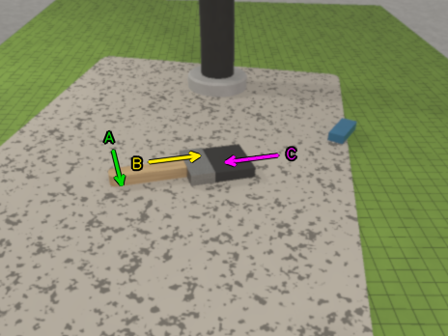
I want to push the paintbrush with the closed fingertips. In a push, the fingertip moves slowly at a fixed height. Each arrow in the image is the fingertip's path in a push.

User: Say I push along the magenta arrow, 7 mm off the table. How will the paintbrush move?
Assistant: It slides along with almost no turn.
